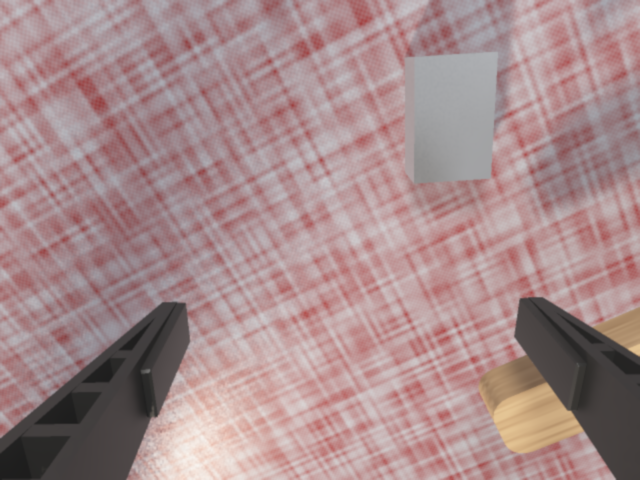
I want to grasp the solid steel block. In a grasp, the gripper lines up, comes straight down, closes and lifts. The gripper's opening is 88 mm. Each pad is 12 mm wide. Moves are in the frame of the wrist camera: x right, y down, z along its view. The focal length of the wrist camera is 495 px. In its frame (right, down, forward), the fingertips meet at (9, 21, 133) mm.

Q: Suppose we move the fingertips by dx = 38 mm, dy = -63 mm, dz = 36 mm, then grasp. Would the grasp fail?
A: No
